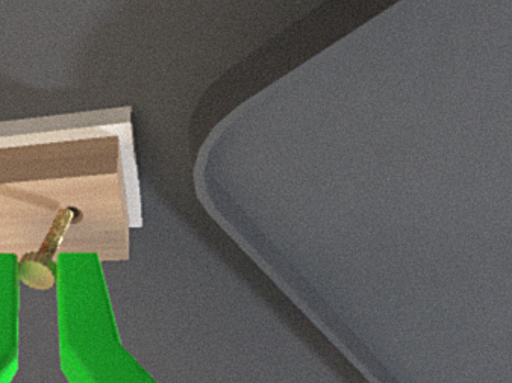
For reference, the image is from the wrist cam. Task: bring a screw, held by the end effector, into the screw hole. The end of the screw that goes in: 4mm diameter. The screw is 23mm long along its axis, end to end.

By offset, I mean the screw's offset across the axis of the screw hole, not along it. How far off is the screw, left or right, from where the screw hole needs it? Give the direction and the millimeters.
2 mm left
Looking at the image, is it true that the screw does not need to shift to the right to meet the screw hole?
No
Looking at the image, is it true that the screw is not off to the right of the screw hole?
Yes
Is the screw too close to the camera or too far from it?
Too close
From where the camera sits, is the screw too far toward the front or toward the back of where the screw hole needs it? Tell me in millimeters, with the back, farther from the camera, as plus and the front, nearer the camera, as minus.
-2 mm
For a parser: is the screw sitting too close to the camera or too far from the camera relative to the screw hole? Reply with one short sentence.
It is too close to the camera.
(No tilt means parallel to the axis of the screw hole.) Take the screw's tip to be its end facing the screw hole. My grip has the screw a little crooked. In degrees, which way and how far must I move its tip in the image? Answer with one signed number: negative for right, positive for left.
12°
